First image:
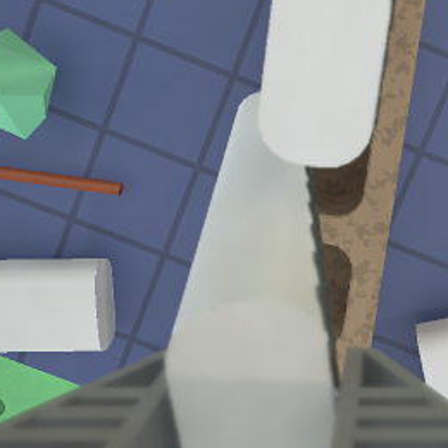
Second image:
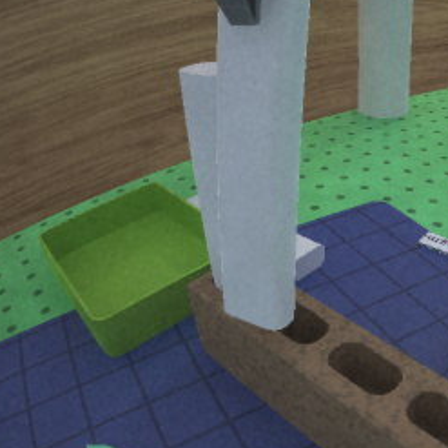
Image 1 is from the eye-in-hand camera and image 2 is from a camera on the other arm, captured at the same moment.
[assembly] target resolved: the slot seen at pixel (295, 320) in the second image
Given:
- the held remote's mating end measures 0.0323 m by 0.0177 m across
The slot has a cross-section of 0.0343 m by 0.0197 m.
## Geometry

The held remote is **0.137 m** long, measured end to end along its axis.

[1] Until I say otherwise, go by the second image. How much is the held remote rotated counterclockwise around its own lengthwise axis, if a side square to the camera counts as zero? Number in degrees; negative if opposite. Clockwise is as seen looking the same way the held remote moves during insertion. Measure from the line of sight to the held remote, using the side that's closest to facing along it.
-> -35
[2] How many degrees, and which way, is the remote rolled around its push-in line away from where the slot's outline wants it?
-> 17° counterclockwise.
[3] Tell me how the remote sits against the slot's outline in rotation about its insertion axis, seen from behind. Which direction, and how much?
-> Counterclockwise, 17 degrees
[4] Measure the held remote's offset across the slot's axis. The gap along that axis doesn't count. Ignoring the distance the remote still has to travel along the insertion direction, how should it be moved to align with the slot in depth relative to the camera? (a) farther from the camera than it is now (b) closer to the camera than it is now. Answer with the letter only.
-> a
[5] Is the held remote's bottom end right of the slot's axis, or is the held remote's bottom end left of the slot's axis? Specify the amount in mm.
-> left, 16 mm
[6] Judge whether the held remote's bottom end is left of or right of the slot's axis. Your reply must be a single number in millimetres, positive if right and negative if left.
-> -16
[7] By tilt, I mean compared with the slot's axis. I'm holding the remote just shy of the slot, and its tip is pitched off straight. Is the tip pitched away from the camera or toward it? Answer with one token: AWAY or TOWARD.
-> TOWARD
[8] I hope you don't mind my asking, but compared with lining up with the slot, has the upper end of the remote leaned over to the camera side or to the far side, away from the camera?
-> Far side
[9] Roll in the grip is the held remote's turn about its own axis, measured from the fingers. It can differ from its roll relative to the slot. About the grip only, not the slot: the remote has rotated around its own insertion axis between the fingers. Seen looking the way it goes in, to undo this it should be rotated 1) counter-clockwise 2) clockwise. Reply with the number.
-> 2
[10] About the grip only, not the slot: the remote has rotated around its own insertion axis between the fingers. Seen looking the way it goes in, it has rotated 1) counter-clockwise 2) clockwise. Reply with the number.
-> 1
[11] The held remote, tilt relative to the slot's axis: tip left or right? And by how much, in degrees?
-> left, 6 deg
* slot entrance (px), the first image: (335, 160)
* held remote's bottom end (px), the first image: (274, 148)
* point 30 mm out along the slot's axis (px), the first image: (327, 188)
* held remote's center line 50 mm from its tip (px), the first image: (271, 202)
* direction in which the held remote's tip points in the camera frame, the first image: [-0.13, -0.19, 0.97]
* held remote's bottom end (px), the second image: (258, 311)
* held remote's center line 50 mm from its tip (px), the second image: (257, 206)
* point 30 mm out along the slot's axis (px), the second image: (290, 268)
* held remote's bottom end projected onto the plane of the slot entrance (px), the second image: (262, 333)
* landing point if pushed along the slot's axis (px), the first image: (280, 137)
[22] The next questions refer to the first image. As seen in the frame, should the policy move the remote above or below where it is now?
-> Below
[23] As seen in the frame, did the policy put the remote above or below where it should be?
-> Above
